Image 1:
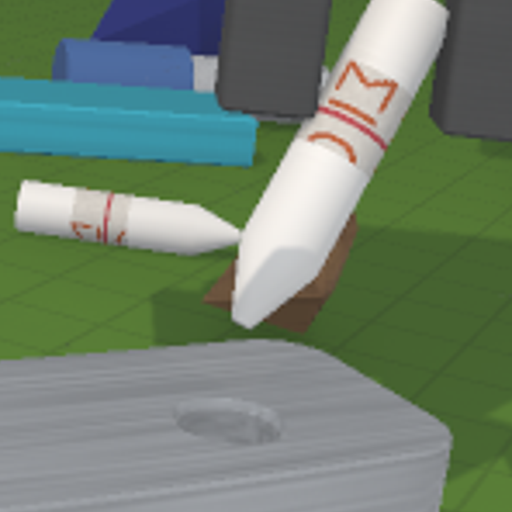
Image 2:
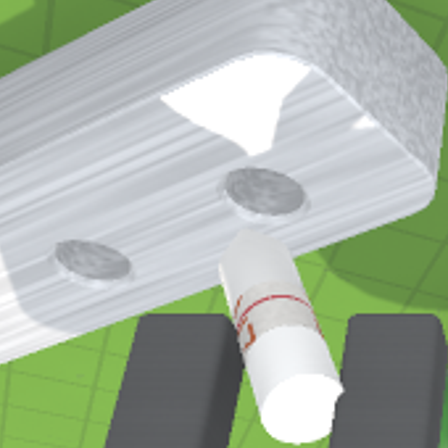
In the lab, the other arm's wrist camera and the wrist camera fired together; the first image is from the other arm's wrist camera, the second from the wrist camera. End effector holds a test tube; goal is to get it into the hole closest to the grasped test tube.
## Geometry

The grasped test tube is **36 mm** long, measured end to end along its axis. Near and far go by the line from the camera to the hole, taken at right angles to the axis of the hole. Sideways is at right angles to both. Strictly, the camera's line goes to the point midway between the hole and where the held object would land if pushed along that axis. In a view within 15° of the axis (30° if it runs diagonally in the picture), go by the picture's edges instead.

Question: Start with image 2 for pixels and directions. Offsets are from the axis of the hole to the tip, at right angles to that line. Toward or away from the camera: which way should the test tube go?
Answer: Away from the camera
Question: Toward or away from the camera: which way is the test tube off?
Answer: Toward the camera
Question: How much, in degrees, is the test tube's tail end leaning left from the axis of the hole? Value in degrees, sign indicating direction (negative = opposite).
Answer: -14
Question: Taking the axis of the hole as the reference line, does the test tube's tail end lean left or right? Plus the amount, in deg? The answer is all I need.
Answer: right, 14°
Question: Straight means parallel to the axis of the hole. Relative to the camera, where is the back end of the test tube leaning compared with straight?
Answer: Toward the camera
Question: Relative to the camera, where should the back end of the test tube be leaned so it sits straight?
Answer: Away from the camera
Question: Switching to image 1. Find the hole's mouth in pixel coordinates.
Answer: (229, 420)
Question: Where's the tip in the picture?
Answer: (240, 324)
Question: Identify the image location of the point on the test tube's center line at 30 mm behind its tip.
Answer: (389, 54)
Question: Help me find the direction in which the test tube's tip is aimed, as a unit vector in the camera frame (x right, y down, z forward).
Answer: [-0.49, 0.85, -0.20]
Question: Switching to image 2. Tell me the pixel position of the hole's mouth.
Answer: (263, 197)
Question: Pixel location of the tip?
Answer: (246, 236)
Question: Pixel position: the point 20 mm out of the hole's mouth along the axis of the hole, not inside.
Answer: (234, 331)
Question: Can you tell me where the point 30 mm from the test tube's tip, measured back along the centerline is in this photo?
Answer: (293, 375)
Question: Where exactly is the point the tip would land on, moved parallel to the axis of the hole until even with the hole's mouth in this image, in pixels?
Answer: (258, 180)
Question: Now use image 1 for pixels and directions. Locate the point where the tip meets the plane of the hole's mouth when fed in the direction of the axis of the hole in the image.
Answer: (229, 407)
